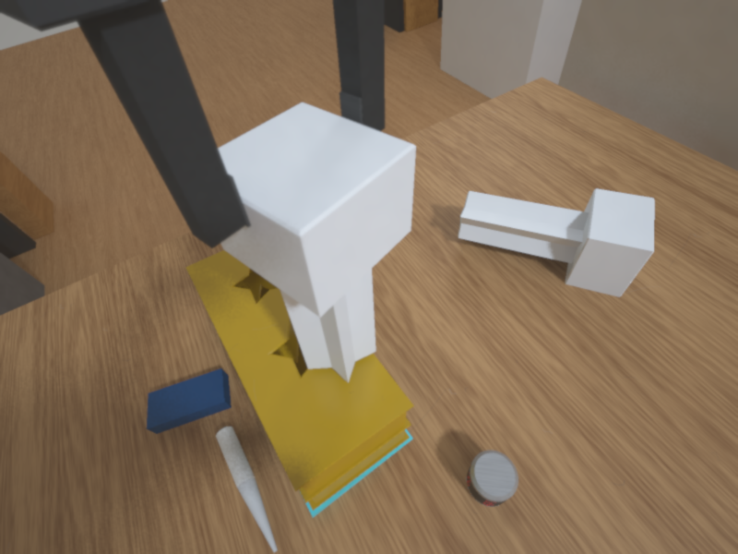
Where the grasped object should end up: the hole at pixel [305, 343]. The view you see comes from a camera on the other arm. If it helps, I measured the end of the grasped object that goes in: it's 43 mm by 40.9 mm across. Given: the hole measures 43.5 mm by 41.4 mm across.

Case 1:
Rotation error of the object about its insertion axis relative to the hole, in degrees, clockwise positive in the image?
-17

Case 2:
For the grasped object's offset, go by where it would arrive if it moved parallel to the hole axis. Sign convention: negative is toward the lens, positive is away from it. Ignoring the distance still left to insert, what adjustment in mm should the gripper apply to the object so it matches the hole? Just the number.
14

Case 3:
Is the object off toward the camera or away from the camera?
toward the camera

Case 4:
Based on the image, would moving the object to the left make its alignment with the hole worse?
No

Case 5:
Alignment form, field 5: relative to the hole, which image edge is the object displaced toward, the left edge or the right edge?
Right edge
